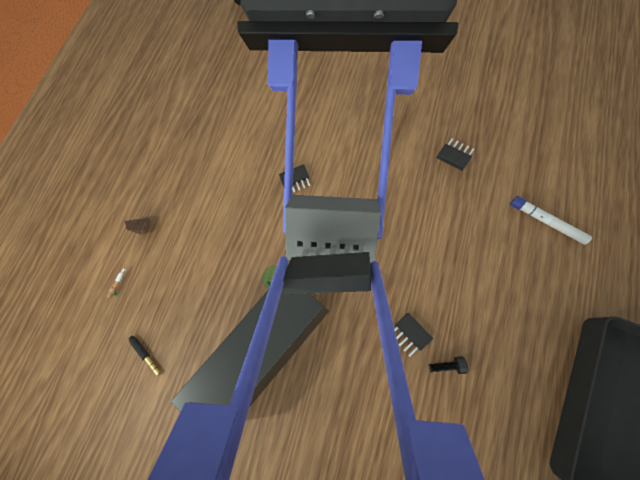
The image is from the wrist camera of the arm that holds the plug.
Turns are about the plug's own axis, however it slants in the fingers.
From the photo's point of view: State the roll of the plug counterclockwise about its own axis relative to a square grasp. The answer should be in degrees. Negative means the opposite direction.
11

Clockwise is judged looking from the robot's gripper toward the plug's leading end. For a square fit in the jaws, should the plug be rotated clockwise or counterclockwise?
clockwise

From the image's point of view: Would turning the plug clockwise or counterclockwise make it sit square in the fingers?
clockwise

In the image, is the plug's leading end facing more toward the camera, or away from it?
away

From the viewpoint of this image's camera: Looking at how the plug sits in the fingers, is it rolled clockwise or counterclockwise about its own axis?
counterclockwise
